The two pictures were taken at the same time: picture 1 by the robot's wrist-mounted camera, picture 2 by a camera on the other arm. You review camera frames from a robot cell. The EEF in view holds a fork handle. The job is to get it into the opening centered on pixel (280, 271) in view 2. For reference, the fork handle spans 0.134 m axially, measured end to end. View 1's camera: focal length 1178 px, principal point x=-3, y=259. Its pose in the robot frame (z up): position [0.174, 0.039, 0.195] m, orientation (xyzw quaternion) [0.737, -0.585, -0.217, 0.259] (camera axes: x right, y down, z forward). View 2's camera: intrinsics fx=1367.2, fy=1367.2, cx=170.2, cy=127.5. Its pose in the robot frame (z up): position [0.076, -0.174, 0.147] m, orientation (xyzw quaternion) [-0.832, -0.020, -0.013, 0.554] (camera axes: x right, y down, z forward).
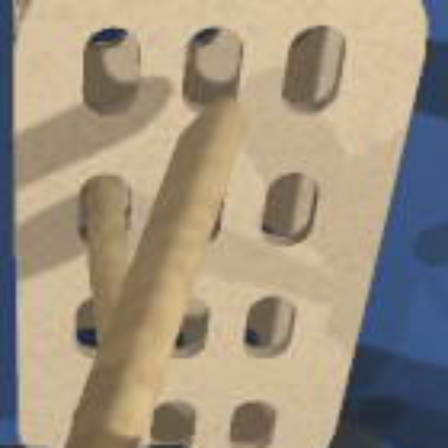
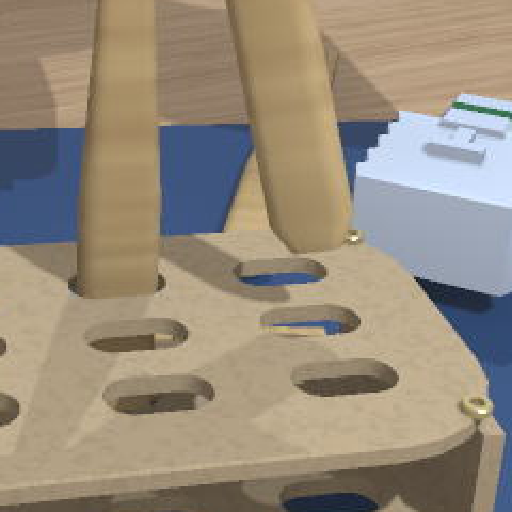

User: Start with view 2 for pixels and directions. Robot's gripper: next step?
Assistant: Tilt the fork handle's rear end 16° right and 15° toward the camera, pivoting on its leading end. Turn it 31° counterclockwise, as seen from its rear end. Shift the fork handle 5 mm left and 13 mm away from the camera. Then slide it straight in.
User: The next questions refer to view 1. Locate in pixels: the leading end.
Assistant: x=218, y=112
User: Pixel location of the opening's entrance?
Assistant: x=111, y=72
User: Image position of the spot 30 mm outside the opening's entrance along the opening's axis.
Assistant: x=125, y=198
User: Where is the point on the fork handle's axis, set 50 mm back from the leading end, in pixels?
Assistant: x=113, y=409
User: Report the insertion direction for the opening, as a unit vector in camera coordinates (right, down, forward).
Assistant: [0.02, -0.64, 0.77]
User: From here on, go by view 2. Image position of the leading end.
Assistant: x=317, y=249
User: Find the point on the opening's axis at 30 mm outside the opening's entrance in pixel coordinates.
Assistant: x=296, y=83
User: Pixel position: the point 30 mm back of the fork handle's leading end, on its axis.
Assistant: x=276, y=34
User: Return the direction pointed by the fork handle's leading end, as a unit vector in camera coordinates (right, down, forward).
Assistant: [0.20, 0.98, 0.10]
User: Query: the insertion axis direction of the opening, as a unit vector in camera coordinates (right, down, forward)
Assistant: [-0.04, 0.92, 0.39]
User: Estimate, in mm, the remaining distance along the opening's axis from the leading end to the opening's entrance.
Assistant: 11 mm
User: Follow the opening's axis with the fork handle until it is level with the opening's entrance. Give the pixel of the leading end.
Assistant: x=310, y=318
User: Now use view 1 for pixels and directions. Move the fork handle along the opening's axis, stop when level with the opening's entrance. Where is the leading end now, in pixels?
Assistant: x=209, y=70
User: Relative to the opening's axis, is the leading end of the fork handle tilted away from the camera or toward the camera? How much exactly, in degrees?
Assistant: toward, 6°
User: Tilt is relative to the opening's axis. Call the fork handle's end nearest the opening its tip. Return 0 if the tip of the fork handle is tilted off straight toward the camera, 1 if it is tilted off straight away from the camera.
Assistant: 0
